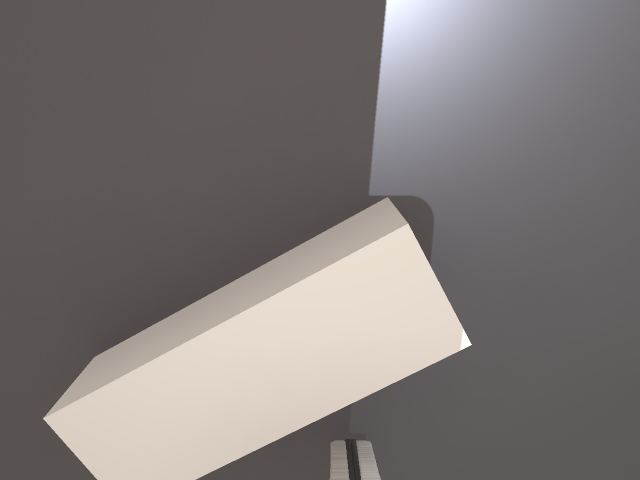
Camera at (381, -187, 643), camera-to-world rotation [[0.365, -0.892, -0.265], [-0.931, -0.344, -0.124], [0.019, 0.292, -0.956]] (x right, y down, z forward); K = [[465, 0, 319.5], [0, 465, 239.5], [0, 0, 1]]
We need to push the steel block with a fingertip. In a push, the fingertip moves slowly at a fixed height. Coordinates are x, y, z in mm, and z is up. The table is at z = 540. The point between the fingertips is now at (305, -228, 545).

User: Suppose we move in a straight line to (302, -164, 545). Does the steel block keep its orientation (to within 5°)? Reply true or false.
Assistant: false

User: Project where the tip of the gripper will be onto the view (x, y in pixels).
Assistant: (99, 381)

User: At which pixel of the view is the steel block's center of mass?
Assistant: (260, 351)
